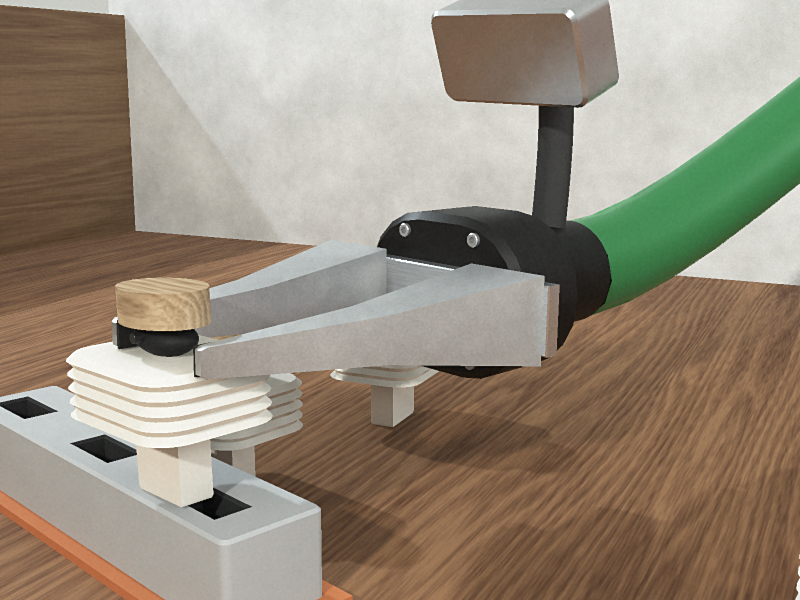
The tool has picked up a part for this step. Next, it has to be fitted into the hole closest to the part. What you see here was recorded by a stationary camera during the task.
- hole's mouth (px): [208, 500]
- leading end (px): [175, 492]
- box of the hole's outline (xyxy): [170, 484, 247, 517]
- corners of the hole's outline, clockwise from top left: [170, 494], [201, 484], [247, 506], [215, 517]
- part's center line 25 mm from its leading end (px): [170, 414]
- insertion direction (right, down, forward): [0.00, 0.98, 0.21]
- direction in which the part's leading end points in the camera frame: [0.02, 0.98, 0.18]
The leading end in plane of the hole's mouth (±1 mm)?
yes
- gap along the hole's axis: 0.6 mm
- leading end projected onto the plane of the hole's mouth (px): [176, 494]
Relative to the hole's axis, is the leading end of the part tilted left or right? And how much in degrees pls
1 deg right
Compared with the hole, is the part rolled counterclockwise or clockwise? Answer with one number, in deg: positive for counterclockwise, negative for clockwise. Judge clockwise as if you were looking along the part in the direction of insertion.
0
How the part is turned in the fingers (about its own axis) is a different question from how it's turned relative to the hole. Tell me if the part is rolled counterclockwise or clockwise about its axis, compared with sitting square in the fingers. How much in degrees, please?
0 deg
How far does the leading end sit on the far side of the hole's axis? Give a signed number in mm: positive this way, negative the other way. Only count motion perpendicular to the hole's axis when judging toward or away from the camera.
+6.4
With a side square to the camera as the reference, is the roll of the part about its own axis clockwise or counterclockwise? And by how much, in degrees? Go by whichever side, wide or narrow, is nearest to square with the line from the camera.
31 deg counterclockwise
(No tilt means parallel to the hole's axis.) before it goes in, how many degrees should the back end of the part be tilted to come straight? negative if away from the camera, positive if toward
+2°
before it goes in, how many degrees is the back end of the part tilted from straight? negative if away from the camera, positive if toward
-2°
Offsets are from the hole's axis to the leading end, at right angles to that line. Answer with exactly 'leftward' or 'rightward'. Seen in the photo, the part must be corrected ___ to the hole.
rightward
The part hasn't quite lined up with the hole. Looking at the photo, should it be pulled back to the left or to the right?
It should be pulled back to the right.
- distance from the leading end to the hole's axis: 11.5 mm
